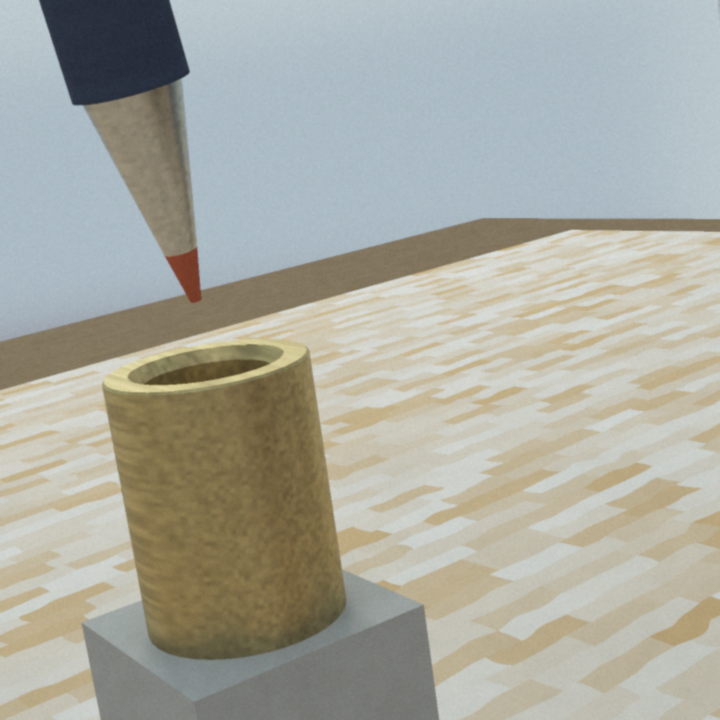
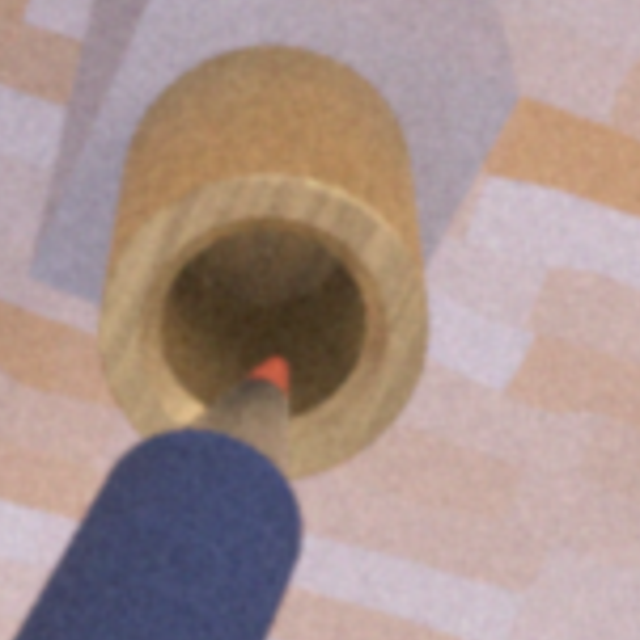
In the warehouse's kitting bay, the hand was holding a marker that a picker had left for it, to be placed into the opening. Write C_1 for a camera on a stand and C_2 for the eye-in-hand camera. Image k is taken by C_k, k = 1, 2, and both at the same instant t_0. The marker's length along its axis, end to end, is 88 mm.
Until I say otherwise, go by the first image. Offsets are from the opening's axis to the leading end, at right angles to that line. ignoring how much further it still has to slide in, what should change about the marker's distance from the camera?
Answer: make it closer
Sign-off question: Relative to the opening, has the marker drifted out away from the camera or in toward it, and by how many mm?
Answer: Out away from the camera, 2 mm
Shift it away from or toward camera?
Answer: Toward
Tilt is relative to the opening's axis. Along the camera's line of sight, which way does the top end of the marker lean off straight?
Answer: Toward the camera
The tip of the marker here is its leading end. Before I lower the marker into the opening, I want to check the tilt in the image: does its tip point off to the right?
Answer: Yes
